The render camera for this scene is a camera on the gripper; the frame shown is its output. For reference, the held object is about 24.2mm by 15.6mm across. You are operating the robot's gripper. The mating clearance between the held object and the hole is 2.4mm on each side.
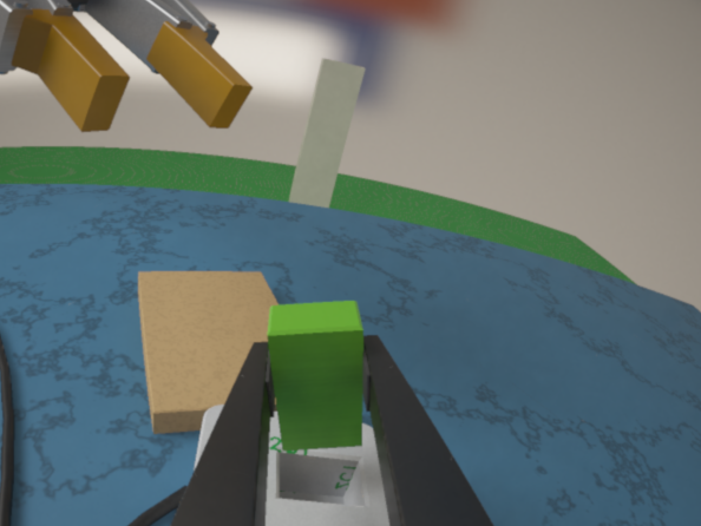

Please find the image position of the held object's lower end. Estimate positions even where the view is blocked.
(321, 433)
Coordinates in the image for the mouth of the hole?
(322, 476)
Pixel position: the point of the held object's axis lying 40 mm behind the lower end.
(314, 322)
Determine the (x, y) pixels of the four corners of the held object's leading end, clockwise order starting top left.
(286, 420), (354, 416), (359, 446), (285, 450)
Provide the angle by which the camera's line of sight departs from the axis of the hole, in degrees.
42 deg
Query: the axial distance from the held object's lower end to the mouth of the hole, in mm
17.5 mm
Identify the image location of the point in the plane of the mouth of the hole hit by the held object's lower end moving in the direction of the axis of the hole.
(309, 469)
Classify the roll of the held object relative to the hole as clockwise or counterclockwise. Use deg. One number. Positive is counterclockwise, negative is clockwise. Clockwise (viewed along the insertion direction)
-1
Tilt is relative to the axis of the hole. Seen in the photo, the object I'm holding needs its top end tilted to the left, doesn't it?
No
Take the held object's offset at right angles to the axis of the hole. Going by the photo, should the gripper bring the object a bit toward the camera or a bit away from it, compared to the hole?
A bit toward the camera, 1.5 mm.
